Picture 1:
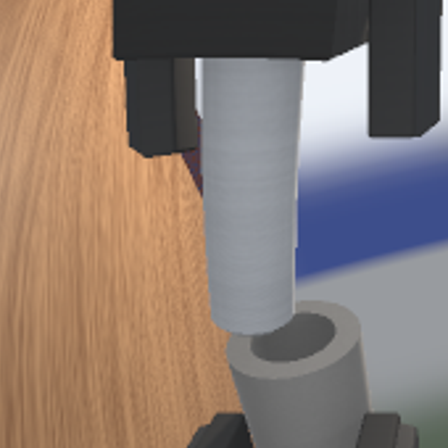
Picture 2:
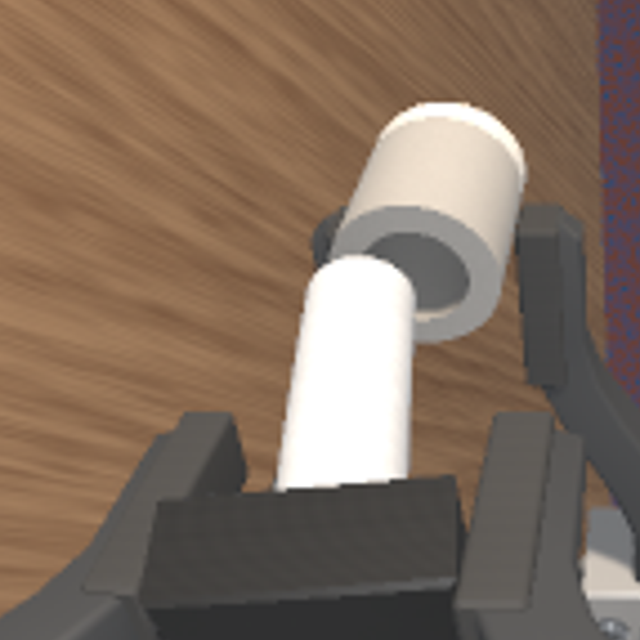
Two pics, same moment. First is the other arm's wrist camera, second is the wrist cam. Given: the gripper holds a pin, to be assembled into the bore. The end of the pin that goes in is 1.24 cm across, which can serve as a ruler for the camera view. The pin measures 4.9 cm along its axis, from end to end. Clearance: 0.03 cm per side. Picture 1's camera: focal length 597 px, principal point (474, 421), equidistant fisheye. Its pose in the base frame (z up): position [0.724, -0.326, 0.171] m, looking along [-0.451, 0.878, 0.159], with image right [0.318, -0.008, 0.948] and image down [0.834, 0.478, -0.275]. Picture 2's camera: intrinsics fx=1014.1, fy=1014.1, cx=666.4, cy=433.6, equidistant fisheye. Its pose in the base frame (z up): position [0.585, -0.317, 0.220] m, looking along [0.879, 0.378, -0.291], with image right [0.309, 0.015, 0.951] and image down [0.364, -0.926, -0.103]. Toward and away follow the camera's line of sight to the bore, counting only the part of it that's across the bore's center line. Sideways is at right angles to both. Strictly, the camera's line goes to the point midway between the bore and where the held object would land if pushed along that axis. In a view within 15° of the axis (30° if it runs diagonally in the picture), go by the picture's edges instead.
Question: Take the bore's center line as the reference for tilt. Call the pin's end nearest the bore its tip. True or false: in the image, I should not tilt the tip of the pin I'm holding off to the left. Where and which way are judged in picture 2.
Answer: True

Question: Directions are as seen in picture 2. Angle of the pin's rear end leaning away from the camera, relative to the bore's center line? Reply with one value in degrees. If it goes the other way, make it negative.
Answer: -5.1
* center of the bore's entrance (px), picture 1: (292, 336)
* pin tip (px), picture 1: (253, 317)
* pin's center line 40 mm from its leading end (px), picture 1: (255, 30)
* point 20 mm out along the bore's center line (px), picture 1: (267, 207)
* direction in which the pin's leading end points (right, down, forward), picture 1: [-0.17, 0.75, 0.64]
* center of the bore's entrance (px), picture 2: (414, 277)
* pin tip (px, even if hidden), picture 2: (361, 294)
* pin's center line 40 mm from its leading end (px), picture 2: (334, 592)
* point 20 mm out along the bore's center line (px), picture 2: (376, 405)
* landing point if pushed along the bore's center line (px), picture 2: (368, 275)
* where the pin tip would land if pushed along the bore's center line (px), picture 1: (258, 336)

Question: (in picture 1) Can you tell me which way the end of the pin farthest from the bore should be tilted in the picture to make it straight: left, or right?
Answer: Left

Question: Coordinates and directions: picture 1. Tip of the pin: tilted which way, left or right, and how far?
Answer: 9.3° to the left
